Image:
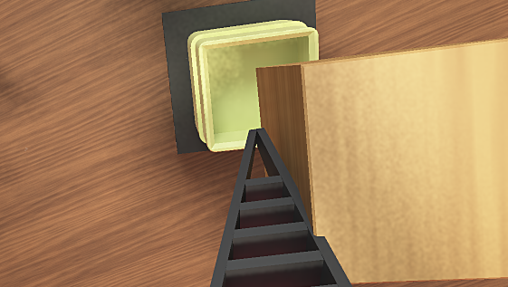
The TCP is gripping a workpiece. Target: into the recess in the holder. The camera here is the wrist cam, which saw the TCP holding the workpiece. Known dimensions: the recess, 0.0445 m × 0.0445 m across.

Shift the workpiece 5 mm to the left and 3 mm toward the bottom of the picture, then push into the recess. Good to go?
No. Swing the workpiece's back end 6 degrees to the right and 8 degrees toward the bottom of the picture, pivoting on its tip. Then make that move, and push it straight in.
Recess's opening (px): [260, 92]
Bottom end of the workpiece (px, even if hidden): [324, 121]
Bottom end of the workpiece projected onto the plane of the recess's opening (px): [272, 86]
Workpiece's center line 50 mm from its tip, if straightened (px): [409, 179]
